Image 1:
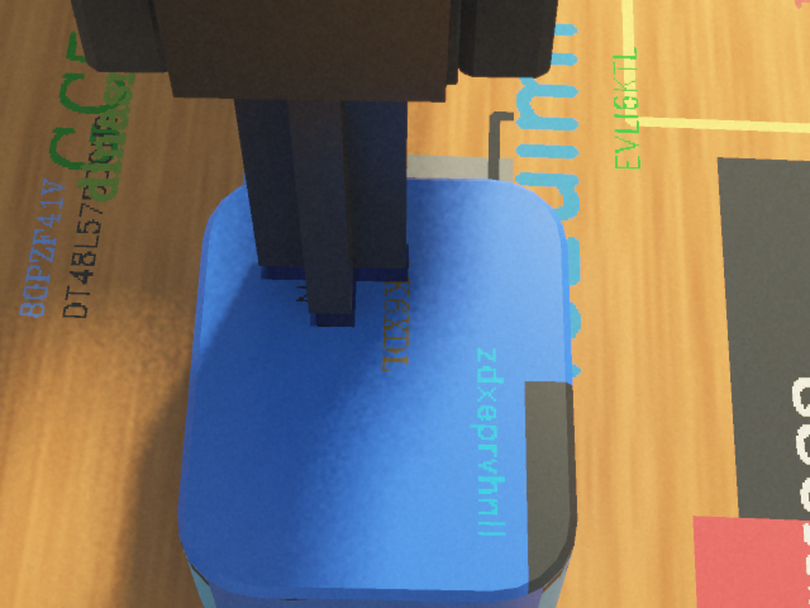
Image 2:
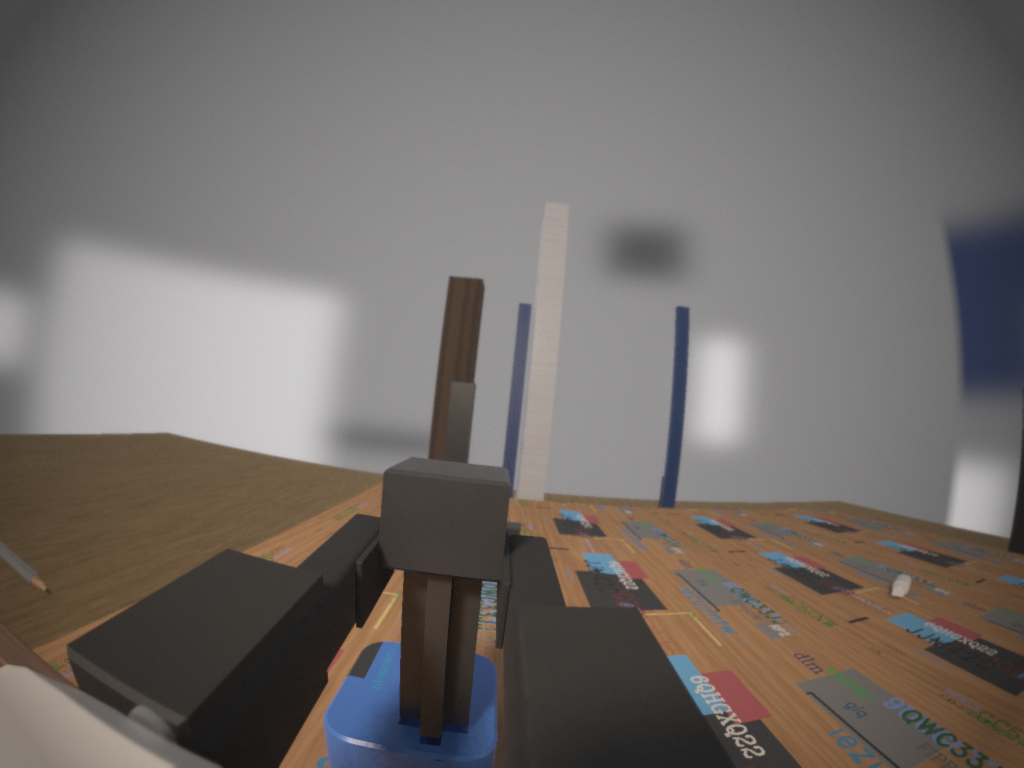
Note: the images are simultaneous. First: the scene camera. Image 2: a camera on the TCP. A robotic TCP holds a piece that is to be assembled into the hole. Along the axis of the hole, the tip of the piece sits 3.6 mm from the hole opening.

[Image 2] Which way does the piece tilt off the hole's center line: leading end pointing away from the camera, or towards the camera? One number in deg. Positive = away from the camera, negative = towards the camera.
0.1

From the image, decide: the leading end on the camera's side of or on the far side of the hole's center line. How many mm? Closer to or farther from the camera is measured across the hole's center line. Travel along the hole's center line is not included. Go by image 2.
0 mm

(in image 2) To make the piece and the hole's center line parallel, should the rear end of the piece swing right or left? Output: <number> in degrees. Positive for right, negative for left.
0.0

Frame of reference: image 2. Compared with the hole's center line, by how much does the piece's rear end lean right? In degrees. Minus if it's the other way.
0.0
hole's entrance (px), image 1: x=335, y=261
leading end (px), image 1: x=333, y=249
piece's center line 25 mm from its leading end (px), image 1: x=326, y=156
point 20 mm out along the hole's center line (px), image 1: x=330, y=191
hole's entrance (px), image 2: x=433, y=723
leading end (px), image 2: x=434, y=716
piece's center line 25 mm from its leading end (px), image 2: x=438, y=656
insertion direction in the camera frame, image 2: [-0.10, 0.99, -0.08]
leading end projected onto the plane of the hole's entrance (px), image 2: x=434, y=723
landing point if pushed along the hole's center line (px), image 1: x=333, y=261
